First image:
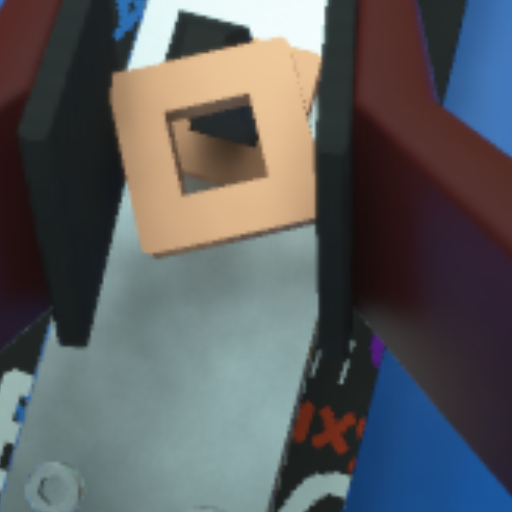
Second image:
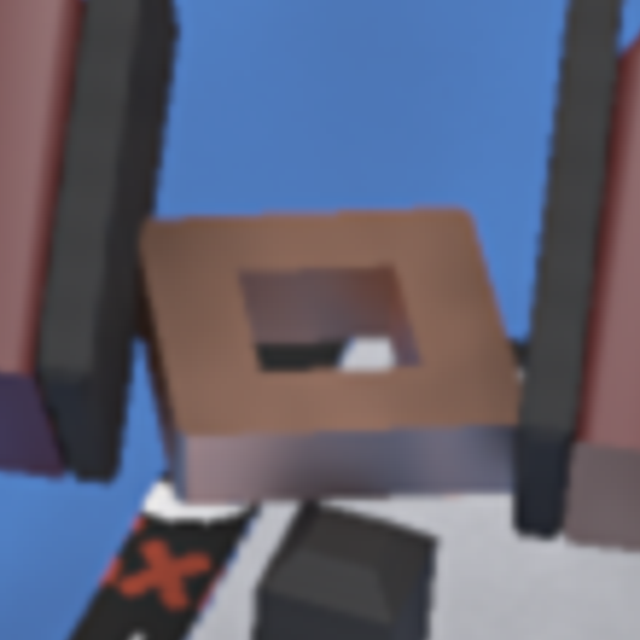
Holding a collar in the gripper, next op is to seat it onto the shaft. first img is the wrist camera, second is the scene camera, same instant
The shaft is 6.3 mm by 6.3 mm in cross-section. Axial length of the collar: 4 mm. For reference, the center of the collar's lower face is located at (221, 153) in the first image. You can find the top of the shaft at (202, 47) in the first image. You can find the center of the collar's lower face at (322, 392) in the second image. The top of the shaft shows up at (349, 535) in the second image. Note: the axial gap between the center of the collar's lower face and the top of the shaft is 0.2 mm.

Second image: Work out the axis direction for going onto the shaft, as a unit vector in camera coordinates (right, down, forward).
[0.02, 0.81, 0.59]
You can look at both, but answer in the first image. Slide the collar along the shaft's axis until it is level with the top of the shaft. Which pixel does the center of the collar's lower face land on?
(222, 153)
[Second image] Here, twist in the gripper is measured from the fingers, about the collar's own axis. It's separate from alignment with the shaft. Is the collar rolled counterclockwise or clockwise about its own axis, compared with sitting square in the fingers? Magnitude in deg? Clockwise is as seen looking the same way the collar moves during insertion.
Counterclockwise, 15 degrees
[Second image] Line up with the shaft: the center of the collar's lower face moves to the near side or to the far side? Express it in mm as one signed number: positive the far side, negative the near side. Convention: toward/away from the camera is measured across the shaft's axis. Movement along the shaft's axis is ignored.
-9.2
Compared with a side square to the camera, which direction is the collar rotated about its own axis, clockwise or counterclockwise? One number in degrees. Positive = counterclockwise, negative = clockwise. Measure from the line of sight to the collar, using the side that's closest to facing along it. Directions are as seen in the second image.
12
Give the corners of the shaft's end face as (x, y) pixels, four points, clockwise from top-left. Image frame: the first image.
(188, 24), (225, 34), (215, 70), (178, 61)
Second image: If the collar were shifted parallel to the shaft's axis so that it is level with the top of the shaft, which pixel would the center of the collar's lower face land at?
(321, 396)
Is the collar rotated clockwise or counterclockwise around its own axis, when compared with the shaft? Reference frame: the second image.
Counterclockwise
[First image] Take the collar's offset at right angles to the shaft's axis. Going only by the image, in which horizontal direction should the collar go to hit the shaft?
Leftward
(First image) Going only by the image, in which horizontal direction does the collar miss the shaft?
Rightward
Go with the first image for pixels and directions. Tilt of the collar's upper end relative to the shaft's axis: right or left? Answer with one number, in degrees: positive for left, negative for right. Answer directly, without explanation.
0
